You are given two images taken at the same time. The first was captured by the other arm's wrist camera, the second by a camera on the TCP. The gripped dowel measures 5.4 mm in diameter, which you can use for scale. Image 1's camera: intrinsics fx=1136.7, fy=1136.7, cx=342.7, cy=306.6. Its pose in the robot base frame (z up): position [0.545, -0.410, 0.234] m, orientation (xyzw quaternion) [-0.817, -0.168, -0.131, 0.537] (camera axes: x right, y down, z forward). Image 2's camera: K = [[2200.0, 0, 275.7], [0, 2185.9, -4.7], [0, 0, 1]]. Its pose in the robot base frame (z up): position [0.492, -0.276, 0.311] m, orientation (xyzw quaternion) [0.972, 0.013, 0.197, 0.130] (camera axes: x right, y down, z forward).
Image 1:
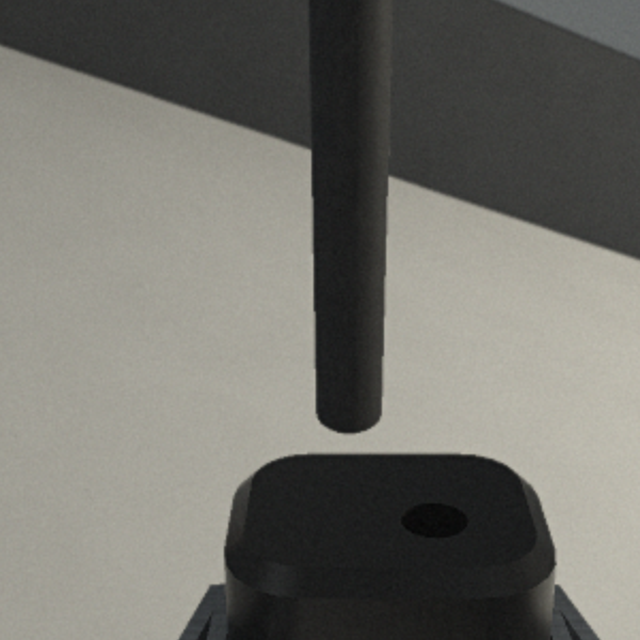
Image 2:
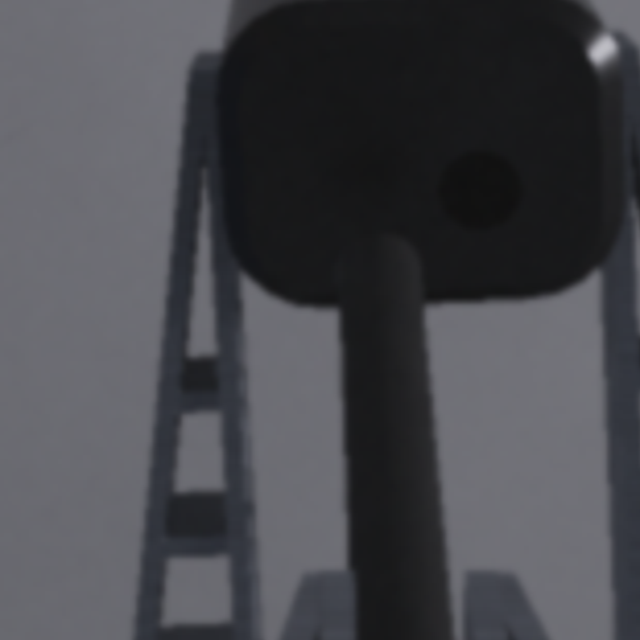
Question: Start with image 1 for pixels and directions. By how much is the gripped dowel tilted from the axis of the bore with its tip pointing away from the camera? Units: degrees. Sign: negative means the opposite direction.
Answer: 16
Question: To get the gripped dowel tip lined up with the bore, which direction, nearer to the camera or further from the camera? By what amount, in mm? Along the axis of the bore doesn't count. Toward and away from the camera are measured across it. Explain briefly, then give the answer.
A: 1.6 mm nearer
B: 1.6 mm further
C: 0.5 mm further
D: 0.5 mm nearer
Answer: Image 1: tip at (348, 415), bore at (434, 520)
Image 2: tip at (378, 263), bore at (480, 190)
Let g be the gap along the axis, d the offset away from image 1's camera, and s the offset to the right in image 1
s ≈ -7.3 mm
In image 1 it looks 8.1 mm out along the axis: 0.86 g + 0.51 d + 0.02 s = 8.1
In image 2 it looks 3.2 mm out along the axis: 0.31 g - 0.93 d + 0.21 s = 3.2
Solving: g = 10.5 mm, d = -1.6 mm
So: B
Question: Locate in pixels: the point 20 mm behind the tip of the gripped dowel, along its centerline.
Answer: (349, 205)
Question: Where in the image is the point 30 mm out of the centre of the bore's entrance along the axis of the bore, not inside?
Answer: (445, 180)
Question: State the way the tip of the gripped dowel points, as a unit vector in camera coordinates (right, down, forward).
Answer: [0.00, 0.81, 0.59]
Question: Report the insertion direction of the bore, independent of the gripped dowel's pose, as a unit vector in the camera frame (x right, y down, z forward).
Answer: [0.00, 0.94, 0.35]
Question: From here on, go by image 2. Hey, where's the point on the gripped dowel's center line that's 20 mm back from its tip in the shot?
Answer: (391, 467)
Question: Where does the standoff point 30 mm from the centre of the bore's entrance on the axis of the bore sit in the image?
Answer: (517, 354)
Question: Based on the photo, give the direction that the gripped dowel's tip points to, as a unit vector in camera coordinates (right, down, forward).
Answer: [0.00, -0.48, 0.88]
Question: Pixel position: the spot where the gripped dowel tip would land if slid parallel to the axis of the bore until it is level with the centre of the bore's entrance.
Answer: (374, 212)
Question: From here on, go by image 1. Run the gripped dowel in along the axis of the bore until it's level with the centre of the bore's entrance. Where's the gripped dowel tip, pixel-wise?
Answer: (348, 527)
